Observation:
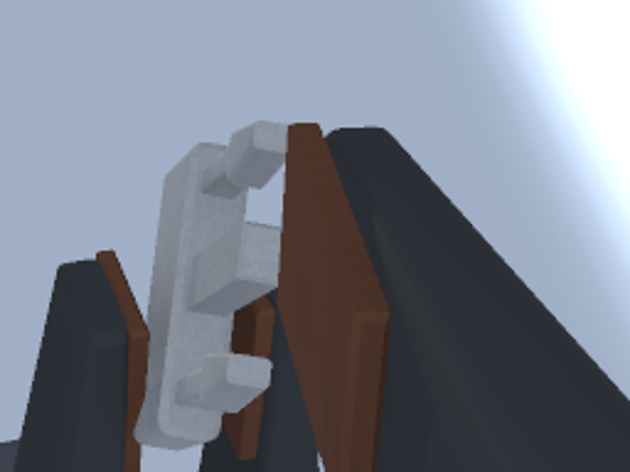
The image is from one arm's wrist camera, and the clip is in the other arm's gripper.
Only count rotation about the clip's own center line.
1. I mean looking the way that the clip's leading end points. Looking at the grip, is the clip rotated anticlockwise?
Yes
